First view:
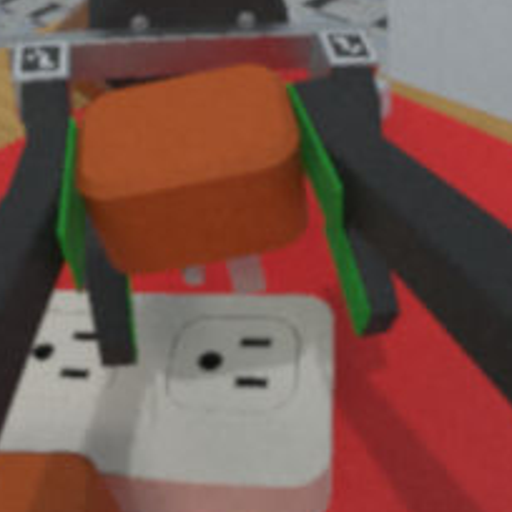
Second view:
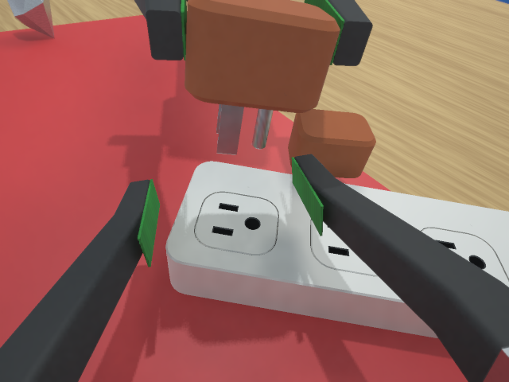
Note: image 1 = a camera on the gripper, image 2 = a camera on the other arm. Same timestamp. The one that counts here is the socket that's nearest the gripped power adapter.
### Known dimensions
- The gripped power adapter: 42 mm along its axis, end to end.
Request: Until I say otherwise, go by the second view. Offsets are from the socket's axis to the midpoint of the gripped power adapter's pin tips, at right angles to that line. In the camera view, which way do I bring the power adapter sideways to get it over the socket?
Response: To the right

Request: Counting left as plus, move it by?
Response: -2.1 mm

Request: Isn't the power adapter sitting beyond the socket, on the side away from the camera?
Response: Yes

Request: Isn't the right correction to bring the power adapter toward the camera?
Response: Yes

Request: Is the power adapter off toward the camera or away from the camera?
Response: away from the camera

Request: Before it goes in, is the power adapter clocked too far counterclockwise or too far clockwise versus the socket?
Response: counterclockwise

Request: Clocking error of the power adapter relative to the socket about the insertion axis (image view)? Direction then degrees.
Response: CCW 12.2 deg

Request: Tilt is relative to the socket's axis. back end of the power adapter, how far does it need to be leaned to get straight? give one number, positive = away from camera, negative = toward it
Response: -7.3°

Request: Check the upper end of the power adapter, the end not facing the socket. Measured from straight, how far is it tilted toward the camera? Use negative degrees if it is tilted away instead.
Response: -7.3°

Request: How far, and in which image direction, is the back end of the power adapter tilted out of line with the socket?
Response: 2.7° to the right
